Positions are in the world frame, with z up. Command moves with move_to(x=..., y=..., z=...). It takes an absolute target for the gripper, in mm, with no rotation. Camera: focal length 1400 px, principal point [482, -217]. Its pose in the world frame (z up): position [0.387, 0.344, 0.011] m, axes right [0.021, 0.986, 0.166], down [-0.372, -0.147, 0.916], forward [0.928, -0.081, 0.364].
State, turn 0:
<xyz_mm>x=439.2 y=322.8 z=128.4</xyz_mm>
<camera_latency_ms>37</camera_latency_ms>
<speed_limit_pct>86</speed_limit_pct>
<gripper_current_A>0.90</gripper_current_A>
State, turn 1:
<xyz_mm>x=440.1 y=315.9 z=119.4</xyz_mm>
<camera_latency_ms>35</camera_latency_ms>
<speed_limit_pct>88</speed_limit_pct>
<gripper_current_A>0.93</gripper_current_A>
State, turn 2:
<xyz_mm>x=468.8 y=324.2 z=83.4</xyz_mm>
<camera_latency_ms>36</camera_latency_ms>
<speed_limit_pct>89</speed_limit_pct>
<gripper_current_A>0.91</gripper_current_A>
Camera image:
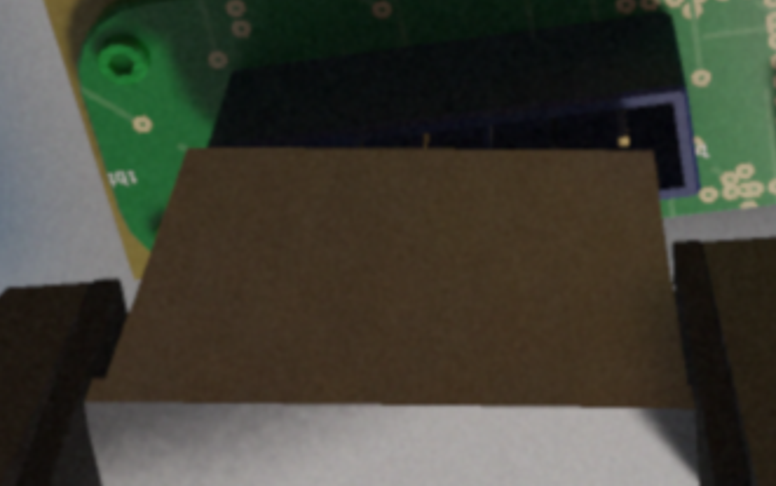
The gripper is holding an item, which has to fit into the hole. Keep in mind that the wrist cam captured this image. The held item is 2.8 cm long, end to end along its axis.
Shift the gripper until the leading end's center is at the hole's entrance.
move_to(x=471.1, y=326.8, z=84.0)
